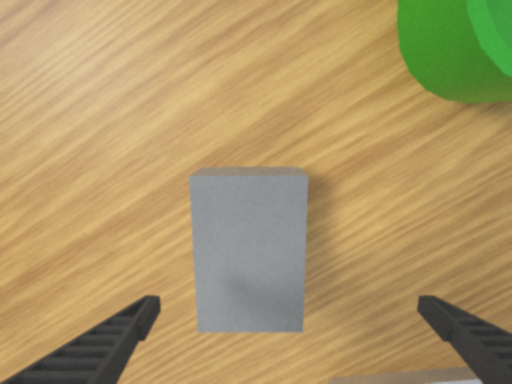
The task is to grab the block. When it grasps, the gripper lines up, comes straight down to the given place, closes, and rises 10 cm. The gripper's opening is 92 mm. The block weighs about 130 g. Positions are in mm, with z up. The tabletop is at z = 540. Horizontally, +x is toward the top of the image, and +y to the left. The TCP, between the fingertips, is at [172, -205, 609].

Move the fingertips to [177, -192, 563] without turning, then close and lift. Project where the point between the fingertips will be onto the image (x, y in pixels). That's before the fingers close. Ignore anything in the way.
[252, 241]

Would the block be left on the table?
No.

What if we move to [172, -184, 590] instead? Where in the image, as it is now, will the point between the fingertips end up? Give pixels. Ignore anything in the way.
[233, 276]
